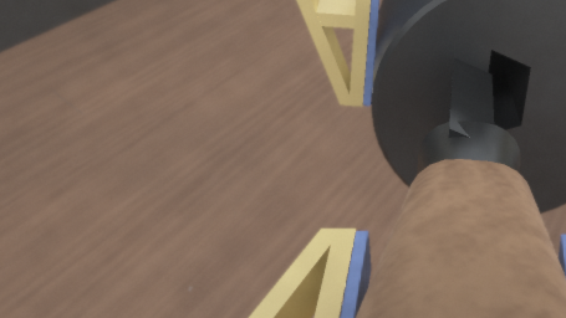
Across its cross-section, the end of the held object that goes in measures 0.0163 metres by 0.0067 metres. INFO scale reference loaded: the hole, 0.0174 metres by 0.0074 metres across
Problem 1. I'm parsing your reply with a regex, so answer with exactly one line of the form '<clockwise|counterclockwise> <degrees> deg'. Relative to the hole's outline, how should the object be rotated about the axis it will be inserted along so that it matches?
clockwise 2 deg
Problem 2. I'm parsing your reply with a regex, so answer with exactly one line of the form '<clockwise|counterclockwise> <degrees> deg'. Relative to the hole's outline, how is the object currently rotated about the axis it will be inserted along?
counterclockwise 2 deg
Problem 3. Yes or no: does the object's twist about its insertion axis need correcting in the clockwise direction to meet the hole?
Yes
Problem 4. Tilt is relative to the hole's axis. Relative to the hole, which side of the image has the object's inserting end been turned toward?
Right
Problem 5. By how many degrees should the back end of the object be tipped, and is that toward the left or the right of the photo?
5°, toward the right.
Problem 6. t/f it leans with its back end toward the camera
true
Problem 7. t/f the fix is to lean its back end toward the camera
false
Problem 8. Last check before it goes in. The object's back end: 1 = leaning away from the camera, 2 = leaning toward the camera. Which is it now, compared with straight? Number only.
2
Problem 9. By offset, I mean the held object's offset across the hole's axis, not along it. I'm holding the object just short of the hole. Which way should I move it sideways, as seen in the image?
Right.
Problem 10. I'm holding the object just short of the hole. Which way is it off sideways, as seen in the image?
Left.
